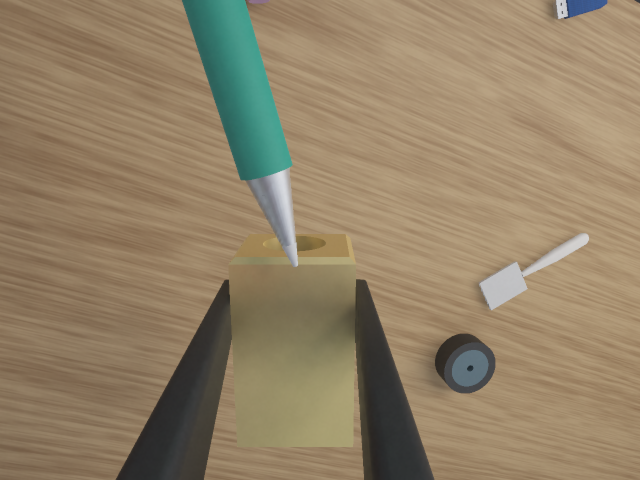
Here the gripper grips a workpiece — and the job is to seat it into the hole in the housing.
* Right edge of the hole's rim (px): x=326, y=242
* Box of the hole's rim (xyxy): [262, 235, 325, 251]
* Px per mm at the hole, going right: 2.6
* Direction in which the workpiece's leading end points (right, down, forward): [0.26, 0.92, 0.30]
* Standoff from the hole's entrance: 0.10 cm
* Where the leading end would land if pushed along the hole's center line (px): x=295, y=268

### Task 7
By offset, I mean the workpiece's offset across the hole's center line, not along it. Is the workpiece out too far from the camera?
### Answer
No

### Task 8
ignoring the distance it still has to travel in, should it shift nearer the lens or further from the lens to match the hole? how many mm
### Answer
further from the lens, 33.0 mm

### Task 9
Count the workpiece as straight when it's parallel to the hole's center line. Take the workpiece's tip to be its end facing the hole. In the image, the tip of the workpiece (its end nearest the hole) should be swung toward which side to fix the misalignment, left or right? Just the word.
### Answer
left

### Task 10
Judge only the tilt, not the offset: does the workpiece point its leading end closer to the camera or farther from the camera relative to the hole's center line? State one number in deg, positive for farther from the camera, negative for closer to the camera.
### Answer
3
